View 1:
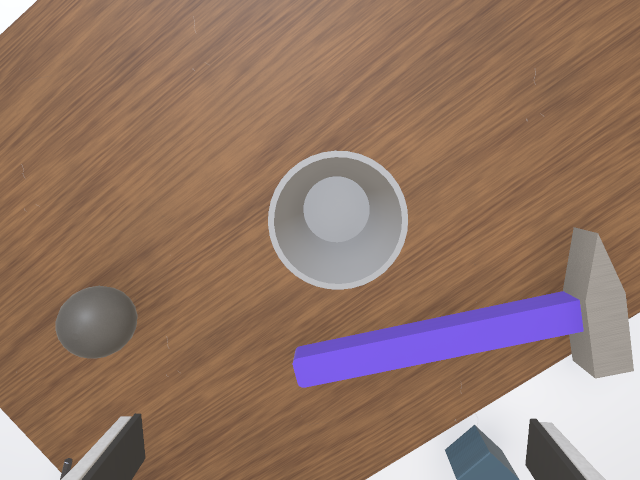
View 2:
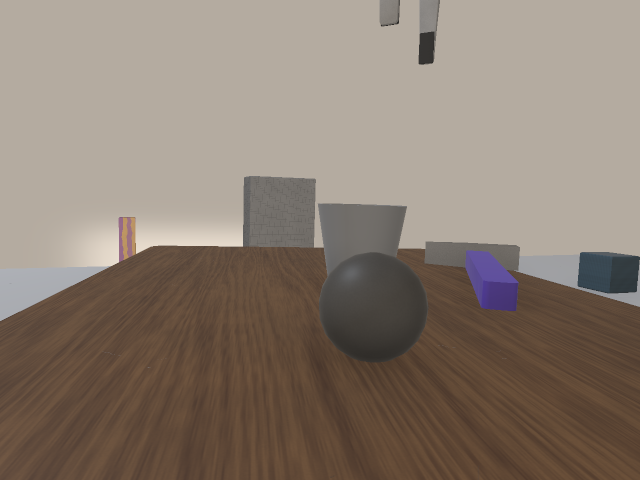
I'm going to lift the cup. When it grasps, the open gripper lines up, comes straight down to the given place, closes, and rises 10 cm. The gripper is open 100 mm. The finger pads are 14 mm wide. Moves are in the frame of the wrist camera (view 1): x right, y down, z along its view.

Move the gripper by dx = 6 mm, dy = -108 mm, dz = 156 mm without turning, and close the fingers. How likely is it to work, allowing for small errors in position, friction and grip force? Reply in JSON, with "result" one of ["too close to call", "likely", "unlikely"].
{"result": "unlikely"}

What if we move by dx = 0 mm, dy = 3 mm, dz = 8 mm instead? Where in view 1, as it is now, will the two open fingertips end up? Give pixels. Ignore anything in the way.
(156, 430) and (511, 435)
